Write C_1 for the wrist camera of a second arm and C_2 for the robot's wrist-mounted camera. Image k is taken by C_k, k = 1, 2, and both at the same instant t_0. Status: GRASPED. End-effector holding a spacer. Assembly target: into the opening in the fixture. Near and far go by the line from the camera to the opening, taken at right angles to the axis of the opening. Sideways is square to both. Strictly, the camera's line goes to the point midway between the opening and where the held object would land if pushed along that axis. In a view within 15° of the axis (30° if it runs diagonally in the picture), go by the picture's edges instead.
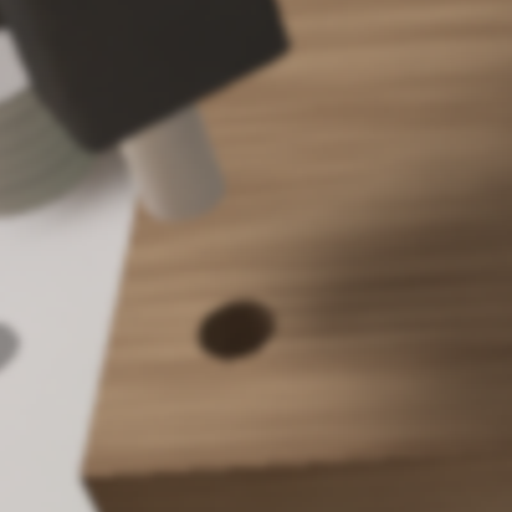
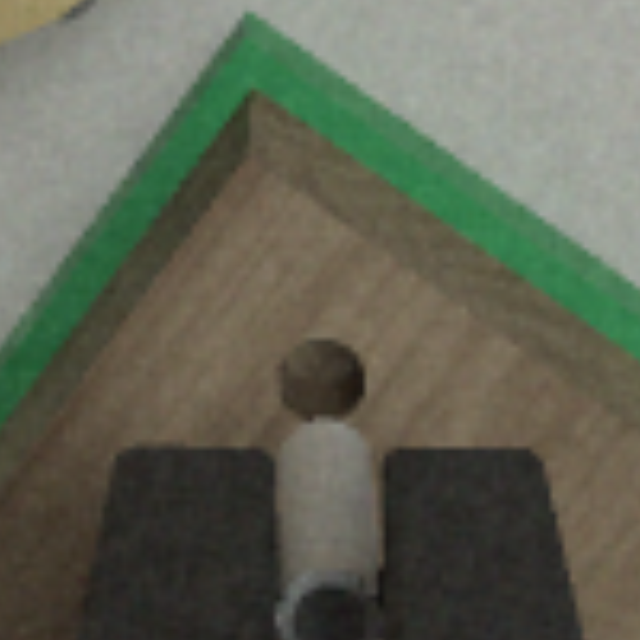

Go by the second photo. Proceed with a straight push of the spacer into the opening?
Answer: Yes. It's lined up and straight, so slide it straight in.
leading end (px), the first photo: (184, 192)
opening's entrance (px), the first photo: (236, 329)
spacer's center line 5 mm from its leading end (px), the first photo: (169, 151)
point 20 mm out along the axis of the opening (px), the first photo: (179, 176)
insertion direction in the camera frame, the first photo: [0.04, 0.66, 0.75]
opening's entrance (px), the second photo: (321, 381)
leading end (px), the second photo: (324, 463)
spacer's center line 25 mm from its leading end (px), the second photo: (329, 608)
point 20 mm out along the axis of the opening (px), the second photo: (323, 474)
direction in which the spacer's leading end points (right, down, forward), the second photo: [0.04, -0.13, 0.99]
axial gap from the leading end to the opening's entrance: 18.0 mm
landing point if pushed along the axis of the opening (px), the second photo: (322, 380)
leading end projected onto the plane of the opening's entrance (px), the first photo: (235, 329)
